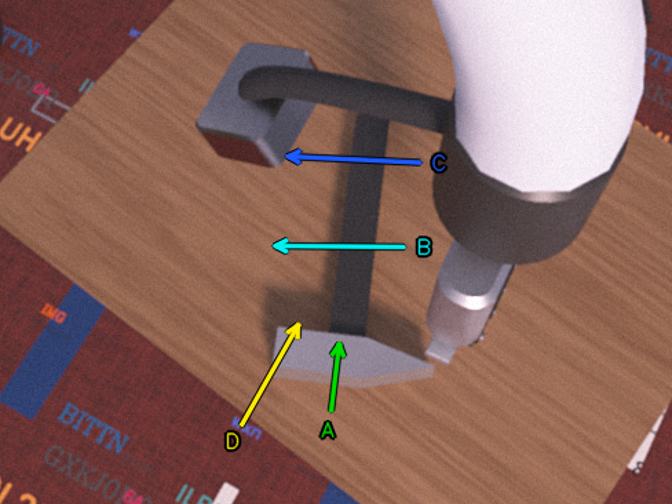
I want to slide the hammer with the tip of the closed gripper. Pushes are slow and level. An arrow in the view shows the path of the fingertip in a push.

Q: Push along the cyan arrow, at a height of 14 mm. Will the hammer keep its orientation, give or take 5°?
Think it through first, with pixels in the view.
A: The push goes from (403, 246) to (275, 245).
In the view, it goes mostly left.
The center of mass is at (340, 346).
The push's line passes above the center of mass.
Pushing left, above the center of mass, turns it counterclockwise.
Answer: No
